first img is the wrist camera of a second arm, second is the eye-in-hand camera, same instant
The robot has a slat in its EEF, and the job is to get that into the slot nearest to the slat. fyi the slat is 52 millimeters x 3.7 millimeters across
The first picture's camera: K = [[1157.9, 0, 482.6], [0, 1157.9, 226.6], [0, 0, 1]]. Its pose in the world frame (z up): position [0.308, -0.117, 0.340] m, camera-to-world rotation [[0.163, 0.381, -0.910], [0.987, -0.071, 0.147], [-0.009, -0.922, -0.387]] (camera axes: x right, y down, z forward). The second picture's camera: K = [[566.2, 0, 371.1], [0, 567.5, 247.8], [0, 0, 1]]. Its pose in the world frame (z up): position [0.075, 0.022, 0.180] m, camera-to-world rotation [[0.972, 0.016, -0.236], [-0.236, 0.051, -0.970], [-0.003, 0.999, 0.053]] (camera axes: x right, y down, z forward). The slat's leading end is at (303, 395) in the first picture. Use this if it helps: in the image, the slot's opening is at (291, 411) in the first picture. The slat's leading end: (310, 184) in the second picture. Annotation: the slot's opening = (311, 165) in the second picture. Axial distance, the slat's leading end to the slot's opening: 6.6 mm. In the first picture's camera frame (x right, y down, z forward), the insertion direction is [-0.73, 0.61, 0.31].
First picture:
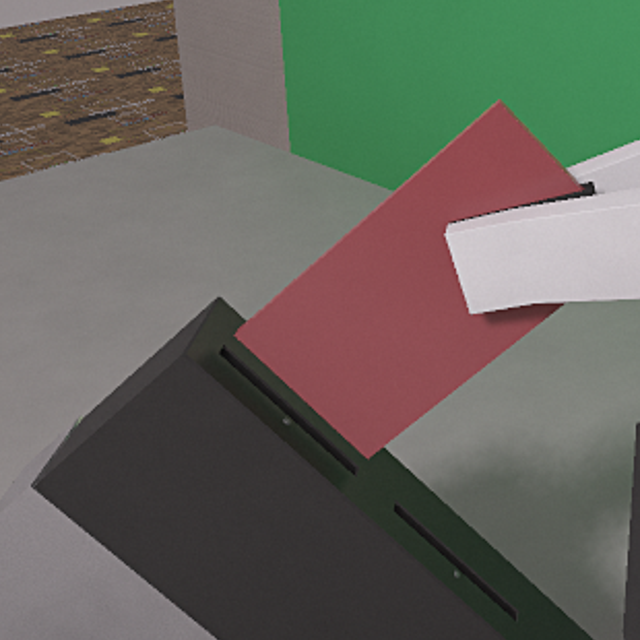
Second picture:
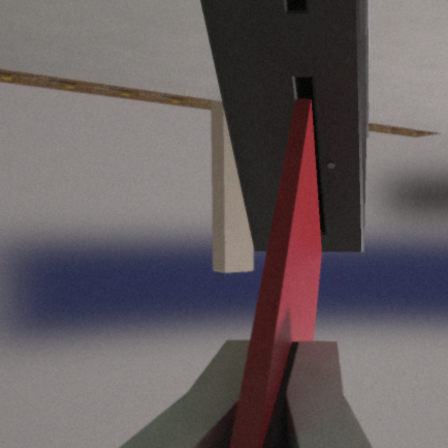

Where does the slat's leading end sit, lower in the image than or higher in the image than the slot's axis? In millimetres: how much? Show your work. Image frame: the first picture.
Tip at (303, 395), slot at (291, 411)
Gap along the axis ≈ 6.6 mm
Pushed straight in, it lands at (287, 408)
Its miss has a component of 4.8 px up in the image
Scale that way ≈ 3.54 px/mm
Offset = 4.8 / 3.54 = 1.4 mm
Answer: 1.4 mm higher
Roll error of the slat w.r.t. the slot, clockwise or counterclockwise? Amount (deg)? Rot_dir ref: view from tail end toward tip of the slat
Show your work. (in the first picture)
Across its tip, its midline runs from (235, 332) to (368, 455)
Matched to the slot, that would run from (235, 333) to (368, 455)
So it's rolled about 1° clockwise
Answer: 1 degree clockwise
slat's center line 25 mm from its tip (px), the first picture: (365, 343)
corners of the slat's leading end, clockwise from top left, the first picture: (237, 329), (369, 452), (367, 459), (233, 335)
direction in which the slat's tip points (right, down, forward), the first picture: [-0.73, 0.61, 0.31]
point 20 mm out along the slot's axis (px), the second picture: (305, 214)
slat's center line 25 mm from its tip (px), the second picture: (301, 251)
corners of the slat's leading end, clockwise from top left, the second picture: (295, 98), (311, 98), (321, 251), (309, 251)
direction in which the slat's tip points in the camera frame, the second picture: [0.01, -0.72, 0.70]
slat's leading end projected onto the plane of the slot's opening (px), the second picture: (312, 169)
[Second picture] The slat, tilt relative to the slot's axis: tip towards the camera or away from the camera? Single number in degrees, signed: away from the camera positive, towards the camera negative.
0
